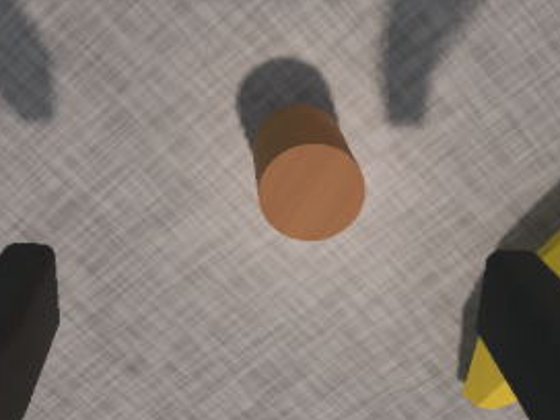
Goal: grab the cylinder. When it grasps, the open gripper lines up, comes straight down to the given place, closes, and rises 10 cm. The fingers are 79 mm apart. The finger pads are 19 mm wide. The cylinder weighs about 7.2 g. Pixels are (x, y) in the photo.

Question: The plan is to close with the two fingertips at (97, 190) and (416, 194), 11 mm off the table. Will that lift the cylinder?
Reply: Yes
